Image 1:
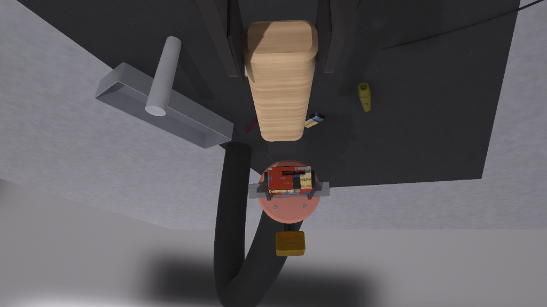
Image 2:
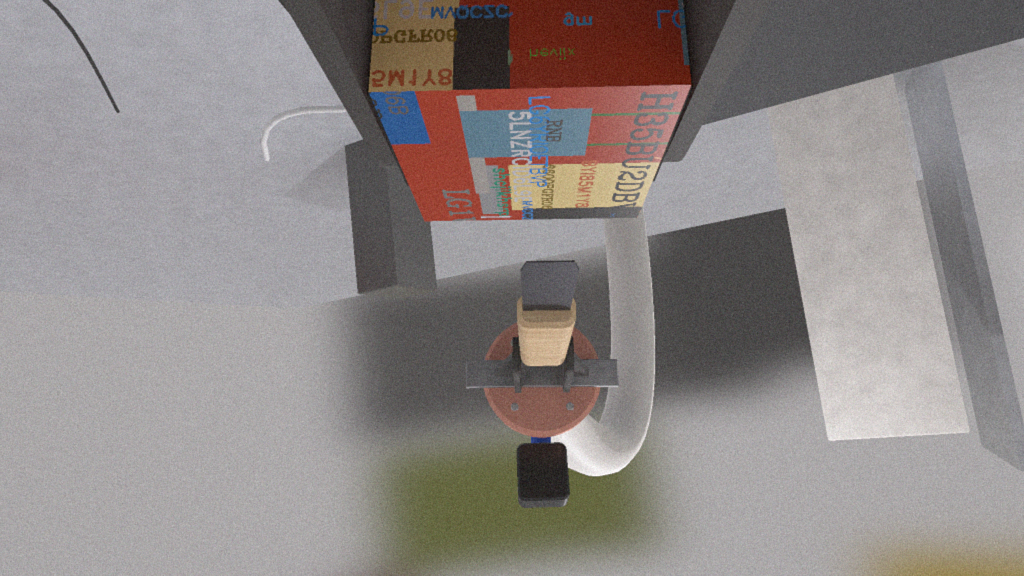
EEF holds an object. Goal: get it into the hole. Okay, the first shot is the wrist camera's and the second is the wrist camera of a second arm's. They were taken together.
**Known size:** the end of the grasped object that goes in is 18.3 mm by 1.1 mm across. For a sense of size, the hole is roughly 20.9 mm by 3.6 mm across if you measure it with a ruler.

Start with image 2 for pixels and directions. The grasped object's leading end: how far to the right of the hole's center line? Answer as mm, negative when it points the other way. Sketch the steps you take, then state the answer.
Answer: Tip at x=550, y=261, hole at x=510, y=150
Gap along the axis ≈ 67.9 mm
Pushed straight in, it lands at x=559, y=146
Its miss has a component of 49.1 px to the right
Scale that way ≈ 5.1 px/mm
Offset = 49.1 / 5.1 = 9.6 mm
Final answer: 9.6
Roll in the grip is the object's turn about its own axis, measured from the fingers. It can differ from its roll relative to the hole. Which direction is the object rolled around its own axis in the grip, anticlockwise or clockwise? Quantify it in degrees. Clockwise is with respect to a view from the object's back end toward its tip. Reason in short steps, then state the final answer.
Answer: Across its tip, its midline runs from x=526, y=261 to x=574, y=261
Square in the fingers, that would run from x=526, y=261 to x=574, y=261
So it's rolled about 0°
Final answer: 0°
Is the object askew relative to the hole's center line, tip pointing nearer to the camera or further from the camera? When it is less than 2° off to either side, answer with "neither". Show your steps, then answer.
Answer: Tip at x=550, y=261
50 mm back along its center line: x=546, y=305
If it were straight, that would be at x=547, y=305
The difference has a component of 0.6 px nearer to the camera
At about 2.54 px/mm, that's 0.6 / 2.54 = 0.2 mm
Its back end leans asin(0.2 / 50) = 0° that way
Final answer: neither
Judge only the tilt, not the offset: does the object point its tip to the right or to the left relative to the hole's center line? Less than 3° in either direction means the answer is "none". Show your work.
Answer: Tip at x=550, y=261
50 mm back along its center line: x=546, y=305
If it were straight, that would be at x=547, y=305
The difference has a component of 0.3 px to the left
At about 2.64 px/mm, that's 0.3 / 2.64 = 0.1 mm
Its back end leans asin(0.1 / 50) = 0° that way
Final answer: none
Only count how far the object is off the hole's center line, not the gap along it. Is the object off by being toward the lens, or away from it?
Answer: Away from the lens, 0.8 mm.
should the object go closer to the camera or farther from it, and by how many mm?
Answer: closer to the camera, 0.8 mm
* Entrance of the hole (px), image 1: x=293, y=172
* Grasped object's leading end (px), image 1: x=282, y=153
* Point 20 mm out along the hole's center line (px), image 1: x=294, y=168
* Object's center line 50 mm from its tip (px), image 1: x=282, y=132
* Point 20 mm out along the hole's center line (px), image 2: x=513, y=195
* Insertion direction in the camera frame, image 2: [-0.03, -0.29, -0.96]
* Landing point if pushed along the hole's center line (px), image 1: x=283, y=172
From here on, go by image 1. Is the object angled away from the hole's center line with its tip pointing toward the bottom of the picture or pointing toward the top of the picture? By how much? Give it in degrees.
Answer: 0°
